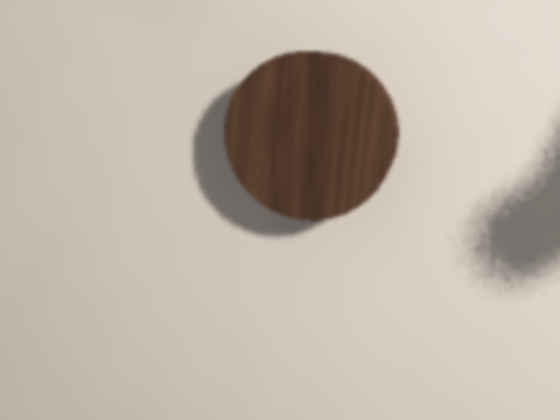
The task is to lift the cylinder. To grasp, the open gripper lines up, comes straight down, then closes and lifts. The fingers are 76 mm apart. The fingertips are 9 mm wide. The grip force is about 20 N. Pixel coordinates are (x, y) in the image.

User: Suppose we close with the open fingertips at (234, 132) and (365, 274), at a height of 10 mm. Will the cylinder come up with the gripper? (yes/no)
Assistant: no
